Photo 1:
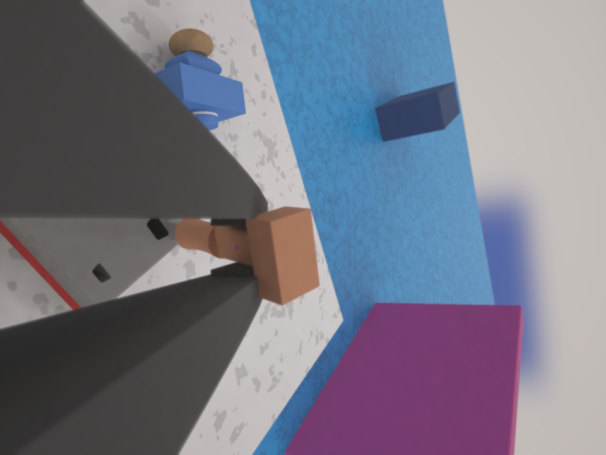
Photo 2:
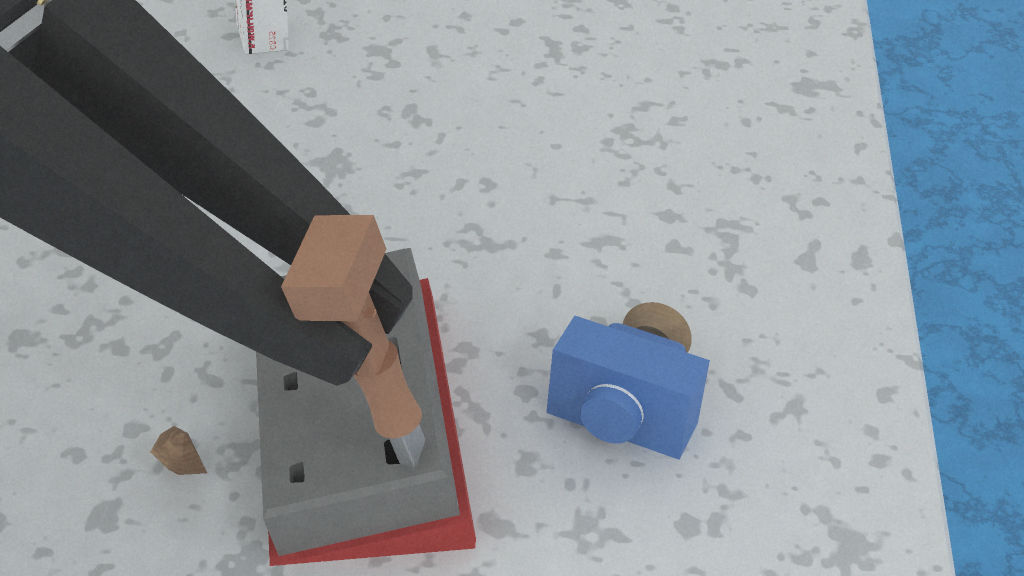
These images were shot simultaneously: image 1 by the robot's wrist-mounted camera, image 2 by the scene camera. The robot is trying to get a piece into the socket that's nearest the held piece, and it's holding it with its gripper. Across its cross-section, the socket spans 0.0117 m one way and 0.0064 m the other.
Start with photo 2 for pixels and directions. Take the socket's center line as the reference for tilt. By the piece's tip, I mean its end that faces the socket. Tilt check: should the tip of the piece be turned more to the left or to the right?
left
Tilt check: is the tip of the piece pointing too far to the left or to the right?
right
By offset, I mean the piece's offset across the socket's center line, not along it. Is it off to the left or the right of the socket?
right
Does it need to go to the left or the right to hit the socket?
left
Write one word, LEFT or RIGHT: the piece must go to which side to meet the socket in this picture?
LEFT
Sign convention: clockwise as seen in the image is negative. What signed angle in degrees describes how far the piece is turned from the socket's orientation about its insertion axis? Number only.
-22.8
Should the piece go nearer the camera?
No
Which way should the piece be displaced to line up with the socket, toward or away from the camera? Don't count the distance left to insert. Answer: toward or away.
away
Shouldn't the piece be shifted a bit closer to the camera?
No
